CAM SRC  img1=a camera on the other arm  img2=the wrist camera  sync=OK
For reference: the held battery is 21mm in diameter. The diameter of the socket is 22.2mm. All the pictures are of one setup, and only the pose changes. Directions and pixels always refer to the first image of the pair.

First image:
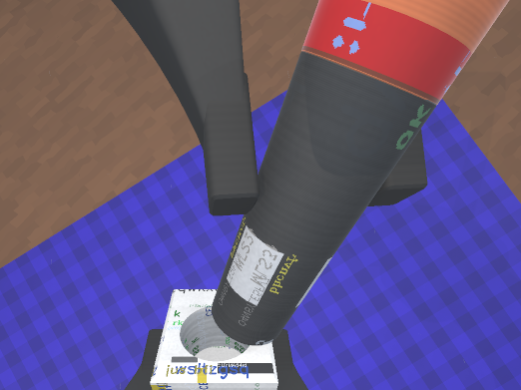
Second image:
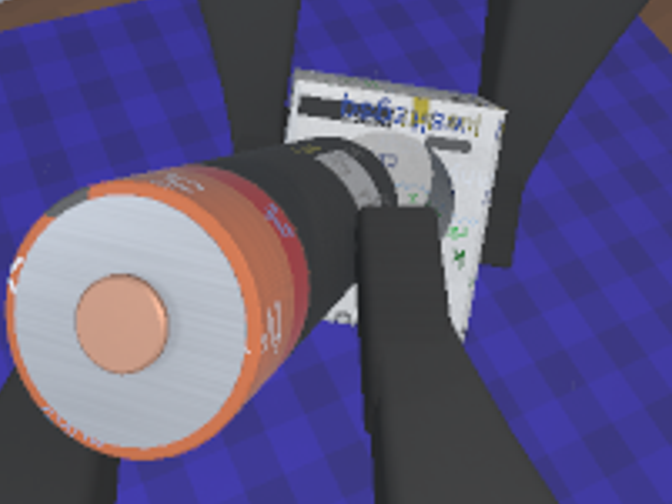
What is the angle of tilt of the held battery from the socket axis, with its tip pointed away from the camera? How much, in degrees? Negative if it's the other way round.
3

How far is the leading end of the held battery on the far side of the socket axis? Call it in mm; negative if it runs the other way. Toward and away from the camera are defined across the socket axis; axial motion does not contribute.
0.8

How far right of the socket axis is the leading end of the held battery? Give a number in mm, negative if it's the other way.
8.7
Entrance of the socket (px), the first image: (216, 330)
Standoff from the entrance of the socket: 5.7 mm

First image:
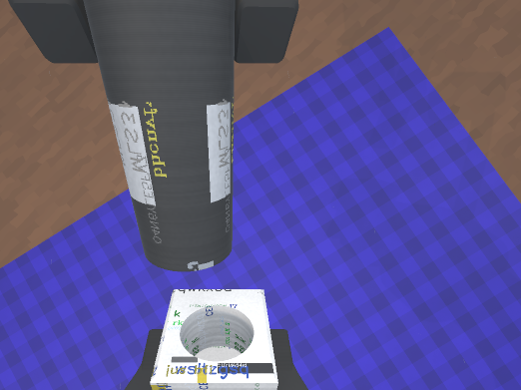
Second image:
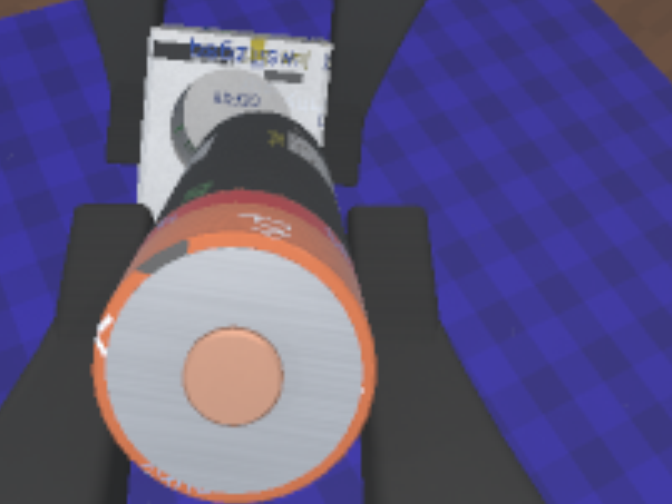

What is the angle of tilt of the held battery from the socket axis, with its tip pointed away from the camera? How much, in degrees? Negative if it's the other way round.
0

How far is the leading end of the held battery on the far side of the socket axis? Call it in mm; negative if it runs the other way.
3.7

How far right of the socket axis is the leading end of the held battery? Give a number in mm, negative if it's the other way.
-5.7
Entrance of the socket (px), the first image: (216, 330)
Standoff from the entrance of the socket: 26.6 mm
